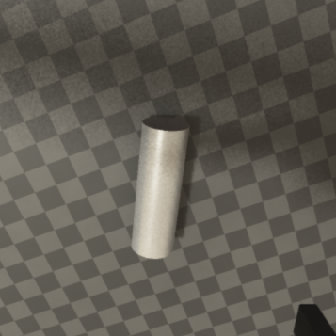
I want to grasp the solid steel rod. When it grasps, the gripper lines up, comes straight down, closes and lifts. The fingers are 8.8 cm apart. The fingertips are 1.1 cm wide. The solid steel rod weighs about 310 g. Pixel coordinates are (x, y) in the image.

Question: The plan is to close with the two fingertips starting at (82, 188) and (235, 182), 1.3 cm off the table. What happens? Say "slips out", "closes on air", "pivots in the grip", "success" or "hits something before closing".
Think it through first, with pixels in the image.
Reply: Way in: clear.
The fingers overlap it by 1.2 cm from their tips.
Width at the pads: 2.6 cm
Once gripped, the pads press on it about 5° from head-on.
Weight: about 310 g
Center of mass: (158, 189), 0.2 cm horizontally from the middle of where it's gripped
The pads can hold that.
Answer: success
